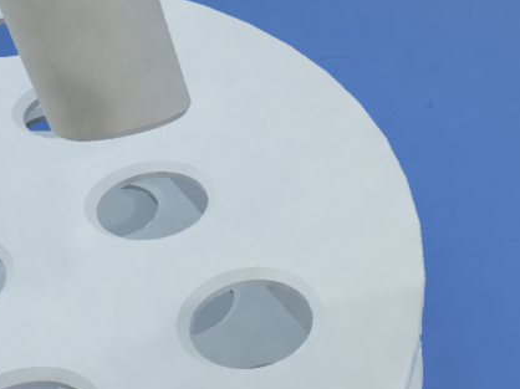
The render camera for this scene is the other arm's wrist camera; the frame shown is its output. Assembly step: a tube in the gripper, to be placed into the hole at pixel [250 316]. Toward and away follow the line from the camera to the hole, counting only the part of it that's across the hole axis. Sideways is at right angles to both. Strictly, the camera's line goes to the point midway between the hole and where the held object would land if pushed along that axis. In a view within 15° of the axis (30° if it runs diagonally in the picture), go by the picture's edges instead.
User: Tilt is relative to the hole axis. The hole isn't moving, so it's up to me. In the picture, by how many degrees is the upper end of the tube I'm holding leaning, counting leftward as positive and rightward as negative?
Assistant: 2°

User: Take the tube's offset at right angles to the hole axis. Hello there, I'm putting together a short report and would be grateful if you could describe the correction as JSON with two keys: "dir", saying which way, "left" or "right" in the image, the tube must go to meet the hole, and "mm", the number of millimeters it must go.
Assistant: {"dir": "right", "mm": 9.7}

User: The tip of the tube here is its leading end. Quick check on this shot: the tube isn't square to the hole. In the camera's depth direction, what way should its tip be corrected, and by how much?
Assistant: Away from the camera, 20°

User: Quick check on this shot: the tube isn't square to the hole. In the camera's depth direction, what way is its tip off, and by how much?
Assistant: Toward the camera, 20°

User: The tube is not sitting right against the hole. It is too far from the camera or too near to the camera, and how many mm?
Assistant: Too far from the camera, by 12.7 mm.

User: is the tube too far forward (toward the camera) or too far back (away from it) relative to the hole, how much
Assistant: too far back, 12.7 mm
